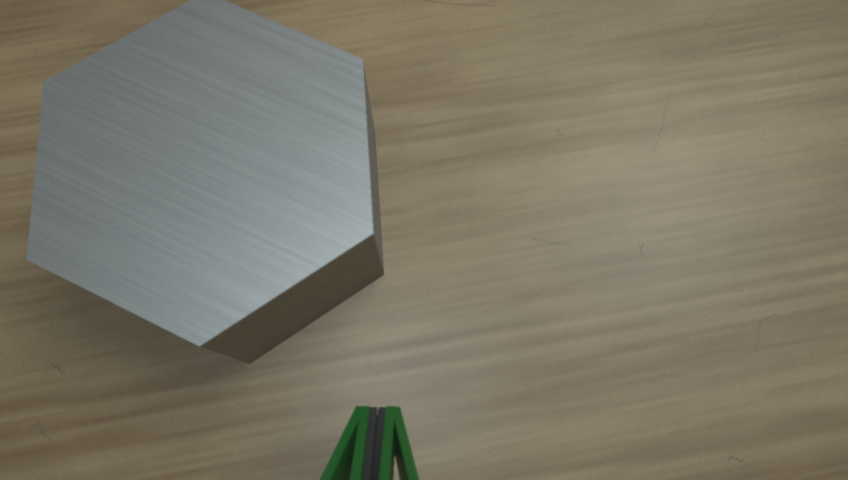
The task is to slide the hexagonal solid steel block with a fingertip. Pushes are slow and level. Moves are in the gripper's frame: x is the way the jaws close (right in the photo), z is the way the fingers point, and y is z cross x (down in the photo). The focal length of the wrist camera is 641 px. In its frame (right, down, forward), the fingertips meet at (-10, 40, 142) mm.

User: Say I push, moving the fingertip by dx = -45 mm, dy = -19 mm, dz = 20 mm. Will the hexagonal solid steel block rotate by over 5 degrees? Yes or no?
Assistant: Yes

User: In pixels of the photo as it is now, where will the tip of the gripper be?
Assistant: (190, 296)

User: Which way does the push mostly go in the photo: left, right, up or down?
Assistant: left

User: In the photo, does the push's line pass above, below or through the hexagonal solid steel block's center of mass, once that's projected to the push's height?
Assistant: Below it

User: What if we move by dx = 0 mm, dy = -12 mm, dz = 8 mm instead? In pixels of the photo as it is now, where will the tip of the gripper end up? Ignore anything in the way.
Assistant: (379, 359)
